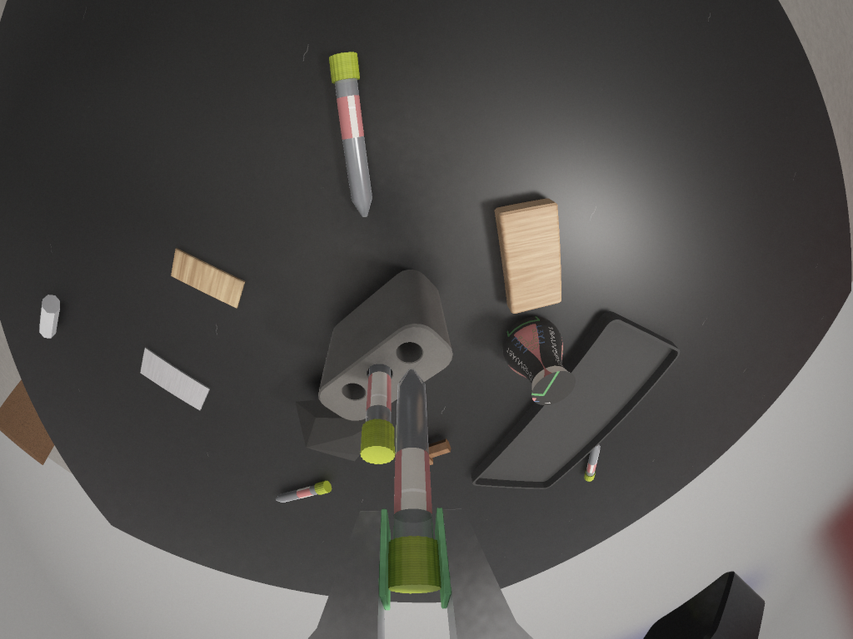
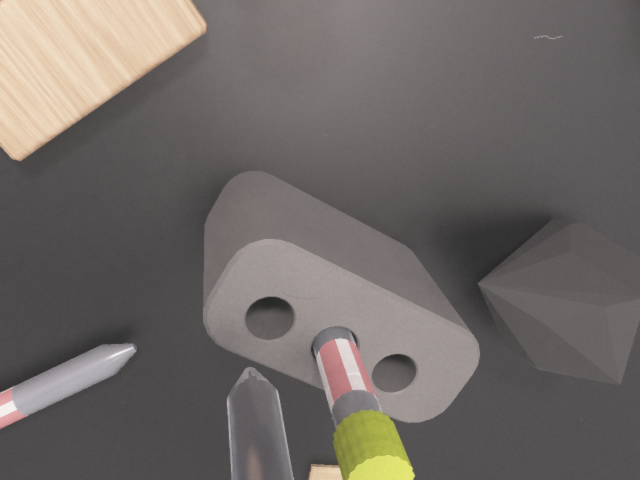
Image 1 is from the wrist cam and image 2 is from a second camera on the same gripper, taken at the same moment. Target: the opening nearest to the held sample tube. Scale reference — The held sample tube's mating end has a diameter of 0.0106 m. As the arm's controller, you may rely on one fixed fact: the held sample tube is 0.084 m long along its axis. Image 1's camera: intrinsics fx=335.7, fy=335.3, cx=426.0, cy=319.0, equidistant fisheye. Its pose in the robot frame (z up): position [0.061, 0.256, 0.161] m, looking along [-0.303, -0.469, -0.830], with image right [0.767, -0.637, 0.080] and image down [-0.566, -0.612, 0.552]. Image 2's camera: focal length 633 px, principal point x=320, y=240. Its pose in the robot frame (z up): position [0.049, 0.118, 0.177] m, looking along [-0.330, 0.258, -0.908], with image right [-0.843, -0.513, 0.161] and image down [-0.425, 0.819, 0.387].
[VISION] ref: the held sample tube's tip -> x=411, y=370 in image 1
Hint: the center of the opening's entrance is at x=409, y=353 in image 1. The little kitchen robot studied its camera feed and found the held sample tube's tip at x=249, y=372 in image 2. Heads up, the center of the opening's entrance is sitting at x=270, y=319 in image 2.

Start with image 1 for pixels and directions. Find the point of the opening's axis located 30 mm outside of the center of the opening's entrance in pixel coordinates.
x=412, y=401

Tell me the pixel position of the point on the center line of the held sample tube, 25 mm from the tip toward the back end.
x=411, y=418

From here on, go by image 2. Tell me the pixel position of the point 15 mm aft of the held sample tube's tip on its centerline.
x=255, y=418

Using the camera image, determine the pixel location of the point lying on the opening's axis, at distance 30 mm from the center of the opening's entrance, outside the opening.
x=283, y=394

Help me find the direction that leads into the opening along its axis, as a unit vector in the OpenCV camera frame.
[-0.16, -0.39, 0.91]

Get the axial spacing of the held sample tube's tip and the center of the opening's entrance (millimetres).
18.6

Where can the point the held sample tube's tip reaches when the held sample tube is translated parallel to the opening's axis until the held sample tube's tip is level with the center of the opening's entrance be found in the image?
x=245, y=327

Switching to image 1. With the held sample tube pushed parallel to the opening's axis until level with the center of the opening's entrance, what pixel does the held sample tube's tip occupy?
x=409, y=342

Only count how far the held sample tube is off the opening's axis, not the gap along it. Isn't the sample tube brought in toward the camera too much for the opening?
Yes

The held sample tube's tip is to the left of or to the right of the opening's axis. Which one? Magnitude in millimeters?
0.4 mm right

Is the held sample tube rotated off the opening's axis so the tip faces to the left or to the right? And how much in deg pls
2.5° right

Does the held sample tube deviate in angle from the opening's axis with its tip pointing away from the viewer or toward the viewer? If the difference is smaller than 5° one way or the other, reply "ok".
ok
